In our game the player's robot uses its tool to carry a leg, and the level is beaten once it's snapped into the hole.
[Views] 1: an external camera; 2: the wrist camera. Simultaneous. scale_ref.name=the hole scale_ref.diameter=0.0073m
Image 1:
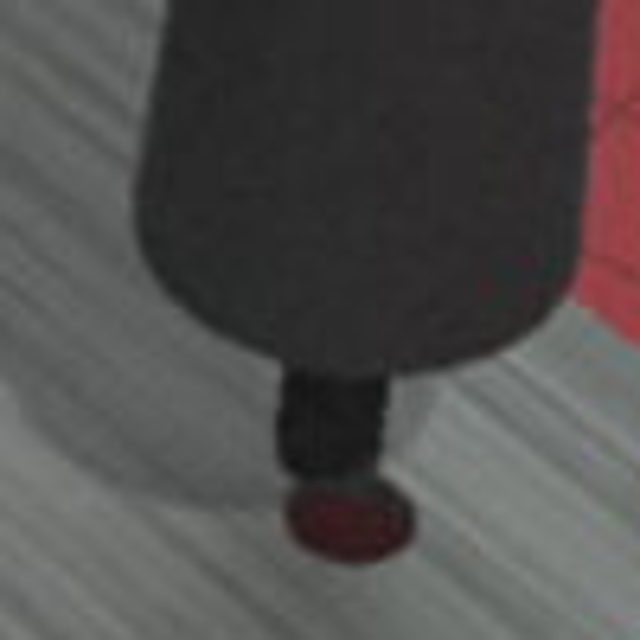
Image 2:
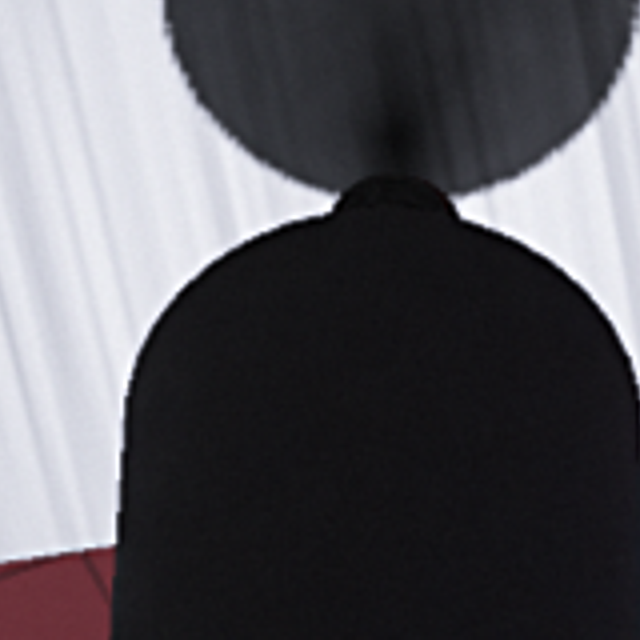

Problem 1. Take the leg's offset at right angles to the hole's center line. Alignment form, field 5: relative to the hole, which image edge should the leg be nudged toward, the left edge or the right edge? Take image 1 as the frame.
Right edge
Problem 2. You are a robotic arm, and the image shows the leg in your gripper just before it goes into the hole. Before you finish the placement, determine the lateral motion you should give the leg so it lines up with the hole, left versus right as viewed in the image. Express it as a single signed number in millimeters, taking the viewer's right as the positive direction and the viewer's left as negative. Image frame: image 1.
+1.7 mm
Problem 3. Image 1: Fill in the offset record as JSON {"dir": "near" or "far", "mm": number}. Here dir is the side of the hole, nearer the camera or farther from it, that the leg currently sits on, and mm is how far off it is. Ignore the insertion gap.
{"dir": "far", "mm": 1.9}
